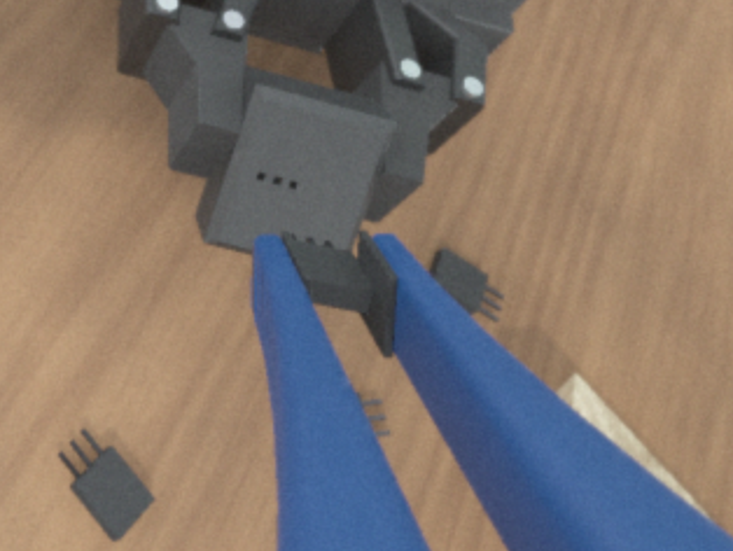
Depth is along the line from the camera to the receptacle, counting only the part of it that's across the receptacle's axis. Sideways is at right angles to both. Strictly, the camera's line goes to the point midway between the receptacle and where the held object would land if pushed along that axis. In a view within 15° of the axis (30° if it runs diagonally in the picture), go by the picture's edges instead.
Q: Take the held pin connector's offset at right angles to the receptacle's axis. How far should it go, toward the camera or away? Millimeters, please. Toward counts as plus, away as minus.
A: +1.5 mm
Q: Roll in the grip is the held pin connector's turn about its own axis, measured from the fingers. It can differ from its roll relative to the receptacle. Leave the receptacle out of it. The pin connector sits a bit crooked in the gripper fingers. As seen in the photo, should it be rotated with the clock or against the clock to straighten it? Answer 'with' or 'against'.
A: against
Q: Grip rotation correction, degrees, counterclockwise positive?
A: +13°
